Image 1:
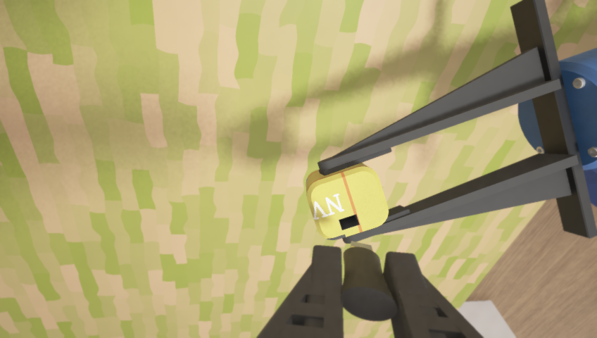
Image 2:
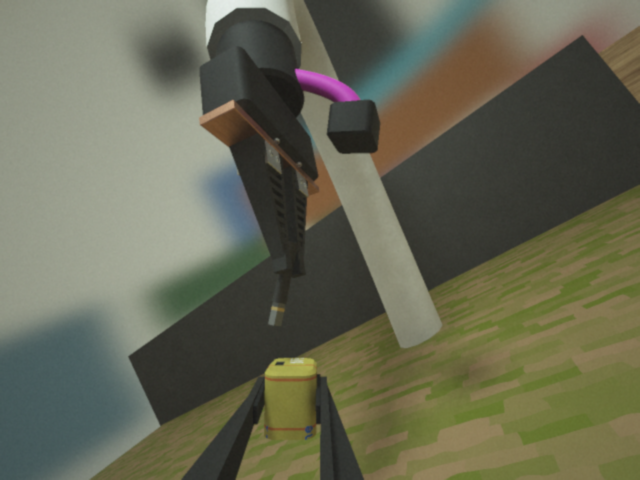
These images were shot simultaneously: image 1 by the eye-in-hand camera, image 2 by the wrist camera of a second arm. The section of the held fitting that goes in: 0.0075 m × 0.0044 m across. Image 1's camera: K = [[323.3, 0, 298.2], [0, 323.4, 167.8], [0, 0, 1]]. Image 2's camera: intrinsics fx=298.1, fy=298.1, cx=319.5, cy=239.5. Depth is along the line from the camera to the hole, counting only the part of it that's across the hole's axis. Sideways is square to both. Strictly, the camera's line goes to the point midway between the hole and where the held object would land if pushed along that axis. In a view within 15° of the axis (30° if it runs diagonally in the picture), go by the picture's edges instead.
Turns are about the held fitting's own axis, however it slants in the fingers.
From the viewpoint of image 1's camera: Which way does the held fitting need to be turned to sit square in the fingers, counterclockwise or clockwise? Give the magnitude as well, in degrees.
6 degrees counterclockwise
